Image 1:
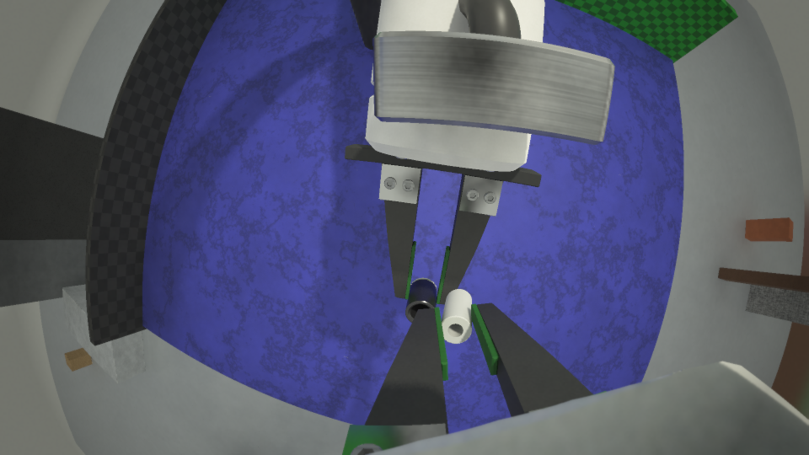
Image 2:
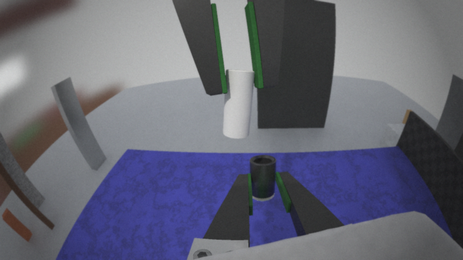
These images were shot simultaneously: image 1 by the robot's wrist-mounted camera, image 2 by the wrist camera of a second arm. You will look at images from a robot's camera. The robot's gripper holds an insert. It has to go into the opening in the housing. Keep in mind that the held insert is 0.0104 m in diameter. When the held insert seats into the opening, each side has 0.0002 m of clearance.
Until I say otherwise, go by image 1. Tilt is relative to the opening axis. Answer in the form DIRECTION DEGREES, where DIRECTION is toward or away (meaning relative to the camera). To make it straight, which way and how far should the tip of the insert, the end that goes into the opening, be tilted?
toward 10
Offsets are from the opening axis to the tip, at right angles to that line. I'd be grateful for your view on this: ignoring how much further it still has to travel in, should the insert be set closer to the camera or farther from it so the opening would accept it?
farther
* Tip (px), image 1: [458, 301]
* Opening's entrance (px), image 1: [420, 313]
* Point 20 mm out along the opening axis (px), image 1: [417, 339]
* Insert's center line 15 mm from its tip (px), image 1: [457, 317]
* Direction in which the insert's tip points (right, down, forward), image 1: [0.22, -0.15, 0.97]
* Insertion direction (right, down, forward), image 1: [0.11, -0.32, 0.94]
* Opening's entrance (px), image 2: [262, 159]
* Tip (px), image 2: [236, 133]
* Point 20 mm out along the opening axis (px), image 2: [262, 125]
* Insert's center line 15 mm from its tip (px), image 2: [238, 95]
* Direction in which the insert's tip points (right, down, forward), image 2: [-0.06, 0.93, 0.38]
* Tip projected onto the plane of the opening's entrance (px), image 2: [238, 182]
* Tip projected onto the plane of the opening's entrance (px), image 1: [456, 274]
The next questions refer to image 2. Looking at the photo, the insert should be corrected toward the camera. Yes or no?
No
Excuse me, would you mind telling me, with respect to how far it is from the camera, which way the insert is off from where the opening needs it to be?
Too near the camera
